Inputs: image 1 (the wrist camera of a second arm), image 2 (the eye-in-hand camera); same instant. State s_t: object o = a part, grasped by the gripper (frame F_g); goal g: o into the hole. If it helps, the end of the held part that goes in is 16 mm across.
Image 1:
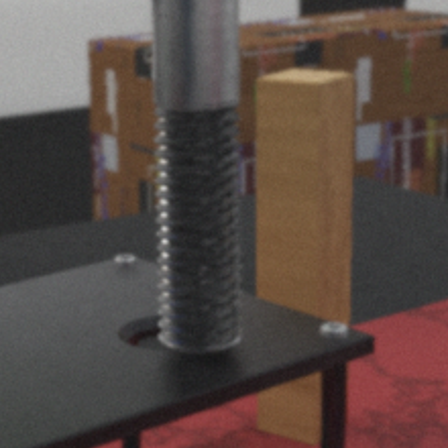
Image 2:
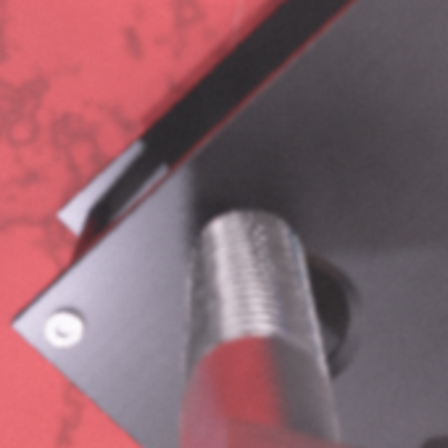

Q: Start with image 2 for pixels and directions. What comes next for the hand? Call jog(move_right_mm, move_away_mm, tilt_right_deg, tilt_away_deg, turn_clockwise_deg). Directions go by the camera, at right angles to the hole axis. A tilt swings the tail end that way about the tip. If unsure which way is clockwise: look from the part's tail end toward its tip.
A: jog(5.3, 10.7, 0, 0, 0)
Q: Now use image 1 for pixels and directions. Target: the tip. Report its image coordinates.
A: (200,340)
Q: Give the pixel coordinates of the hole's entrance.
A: (170,332)
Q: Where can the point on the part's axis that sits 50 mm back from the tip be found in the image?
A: (196,80)
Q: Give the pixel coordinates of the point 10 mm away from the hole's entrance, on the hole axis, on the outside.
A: (169,284)
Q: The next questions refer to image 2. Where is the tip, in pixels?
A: (247,261)
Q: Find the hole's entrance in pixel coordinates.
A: (292,323)
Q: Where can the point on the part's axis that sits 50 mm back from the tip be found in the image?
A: (258,420)
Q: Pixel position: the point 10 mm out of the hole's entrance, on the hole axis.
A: (296,350)
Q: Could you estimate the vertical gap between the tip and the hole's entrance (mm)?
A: 2 mm
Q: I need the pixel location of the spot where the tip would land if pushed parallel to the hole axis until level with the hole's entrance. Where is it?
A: (246,257)
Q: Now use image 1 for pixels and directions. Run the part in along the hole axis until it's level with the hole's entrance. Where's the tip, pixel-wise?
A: (200,349)
